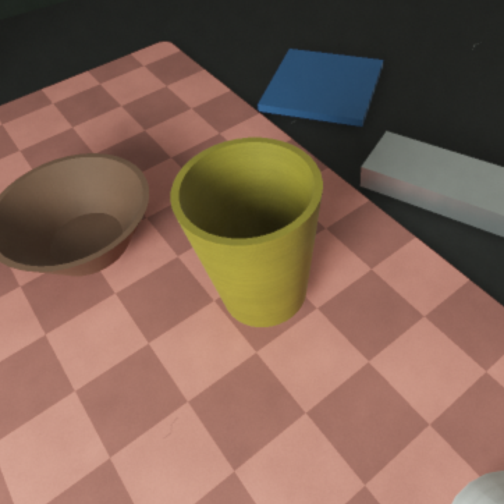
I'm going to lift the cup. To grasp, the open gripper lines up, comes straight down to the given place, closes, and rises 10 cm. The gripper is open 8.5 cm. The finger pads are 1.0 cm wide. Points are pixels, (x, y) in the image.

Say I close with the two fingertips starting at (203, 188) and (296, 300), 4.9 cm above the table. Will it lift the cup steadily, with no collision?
Yes
